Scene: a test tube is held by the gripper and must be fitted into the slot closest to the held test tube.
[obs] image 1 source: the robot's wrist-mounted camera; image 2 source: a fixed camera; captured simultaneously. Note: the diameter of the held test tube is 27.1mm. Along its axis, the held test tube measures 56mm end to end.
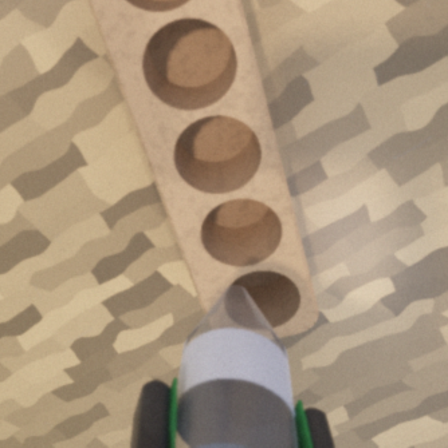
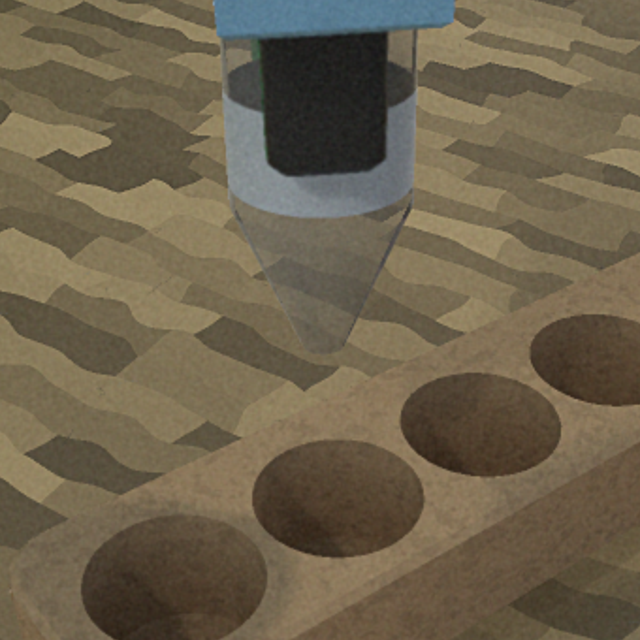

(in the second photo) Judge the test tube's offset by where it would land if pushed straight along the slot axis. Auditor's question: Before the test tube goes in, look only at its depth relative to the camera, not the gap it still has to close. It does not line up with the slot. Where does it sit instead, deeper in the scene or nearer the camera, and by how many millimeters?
Deeper in the scene, 3.9 mm

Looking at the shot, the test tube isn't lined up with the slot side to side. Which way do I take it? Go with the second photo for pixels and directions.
Right

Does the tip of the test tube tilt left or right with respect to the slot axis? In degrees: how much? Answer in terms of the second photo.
right, 1°

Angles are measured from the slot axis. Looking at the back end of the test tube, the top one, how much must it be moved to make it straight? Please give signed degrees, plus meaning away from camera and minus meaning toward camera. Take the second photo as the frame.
-6°
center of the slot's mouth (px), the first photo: (241, 233)
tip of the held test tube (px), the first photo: (235, 293)
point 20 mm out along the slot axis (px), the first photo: (247, 270)
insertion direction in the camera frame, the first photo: [0.02, -0.38, 0.92]
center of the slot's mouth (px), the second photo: (338, 495)
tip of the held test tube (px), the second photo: (323, 343)
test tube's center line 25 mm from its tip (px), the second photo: (321, 196)
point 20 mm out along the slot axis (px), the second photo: (338, 405)
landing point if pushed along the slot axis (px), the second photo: (324, 480)
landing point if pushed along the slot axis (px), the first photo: (228, 235)

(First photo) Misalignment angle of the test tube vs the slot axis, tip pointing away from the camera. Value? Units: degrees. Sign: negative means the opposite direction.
2

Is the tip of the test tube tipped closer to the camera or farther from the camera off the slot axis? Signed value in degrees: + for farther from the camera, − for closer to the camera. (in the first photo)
2

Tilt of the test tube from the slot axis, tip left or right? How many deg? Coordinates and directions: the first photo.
right, 5°
